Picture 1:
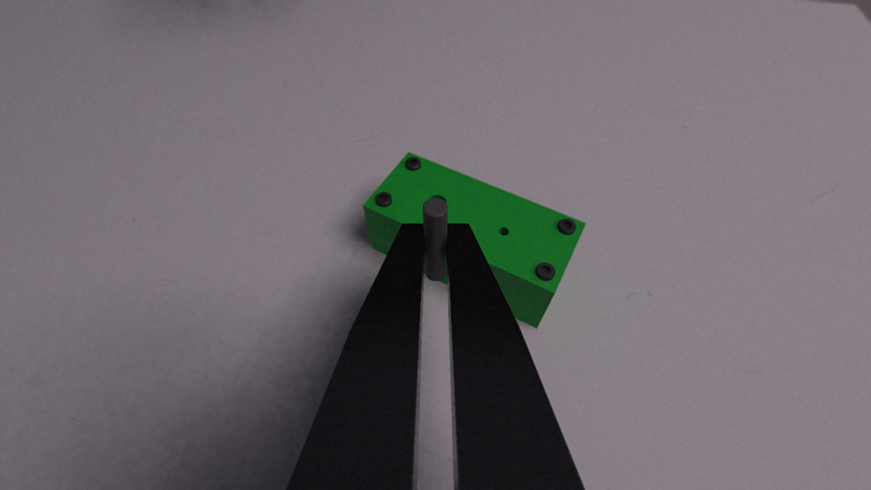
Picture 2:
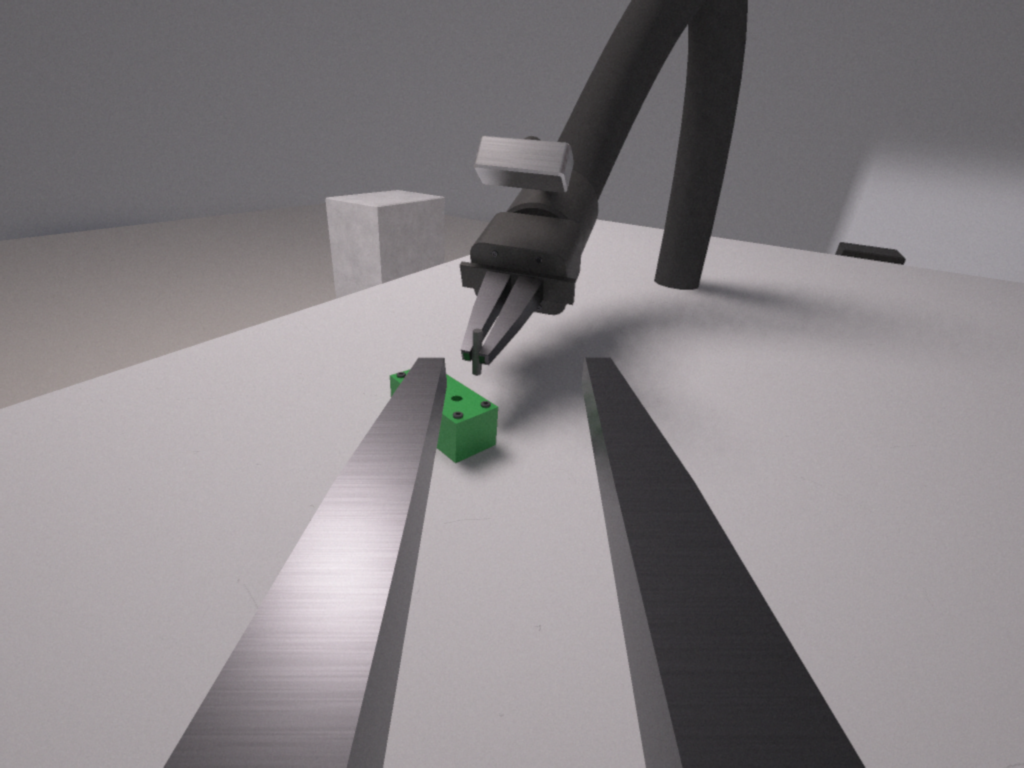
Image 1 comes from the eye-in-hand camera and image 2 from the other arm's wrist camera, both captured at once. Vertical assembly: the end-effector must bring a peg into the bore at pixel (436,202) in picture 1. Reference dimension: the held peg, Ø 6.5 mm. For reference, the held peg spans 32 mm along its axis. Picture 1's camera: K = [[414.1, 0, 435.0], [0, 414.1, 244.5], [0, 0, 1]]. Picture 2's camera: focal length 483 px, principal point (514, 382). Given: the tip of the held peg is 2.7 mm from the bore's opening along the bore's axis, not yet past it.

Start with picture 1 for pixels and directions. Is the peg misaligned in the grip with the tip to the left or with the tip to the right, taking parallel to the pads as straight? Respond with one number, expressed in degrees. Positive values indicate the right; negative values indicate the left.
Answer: 0
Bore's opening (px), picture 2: (456, 398)
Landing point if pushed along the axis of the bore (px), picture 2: (476, 377)
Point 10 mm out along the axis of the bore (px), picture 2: (457, 384)
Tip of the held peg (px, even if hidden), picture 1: (435, 273)
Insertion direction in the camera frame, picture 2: [-0.07, 0.88, 0.47]

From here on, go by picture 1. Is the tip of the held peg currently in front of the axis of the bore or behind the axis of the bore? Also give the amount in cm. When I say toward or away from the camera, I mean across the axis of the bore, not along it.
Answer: In front, 3.1 cm

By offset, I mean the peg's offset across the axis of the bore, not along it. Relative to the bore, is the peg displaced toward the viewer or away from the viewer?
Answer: Toward the viewer
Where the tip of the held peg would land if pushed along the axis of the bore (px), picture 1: (435, 277)

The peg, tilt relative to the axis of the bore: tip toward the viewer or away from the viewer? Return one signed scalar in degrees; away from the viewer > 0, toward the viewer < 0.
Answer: -2

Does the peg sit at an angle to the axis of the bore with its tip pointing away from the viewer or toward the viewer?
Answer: Toward
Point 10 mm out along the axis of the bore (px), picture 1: (436, 183)
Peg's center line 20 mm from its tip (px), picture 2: (477, 346)
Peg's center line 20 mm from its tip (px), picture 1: (435, 234)
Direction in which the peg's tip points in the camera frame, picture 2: [-0.06, 0.86, 0.50]
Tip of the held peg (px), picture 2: (476, 373)

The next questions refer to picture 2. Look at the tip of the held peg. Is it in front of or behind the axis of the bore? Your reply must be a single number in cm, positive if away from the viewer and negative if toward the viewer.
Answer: 2.9

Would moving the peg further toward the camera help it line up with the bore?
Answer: Yes
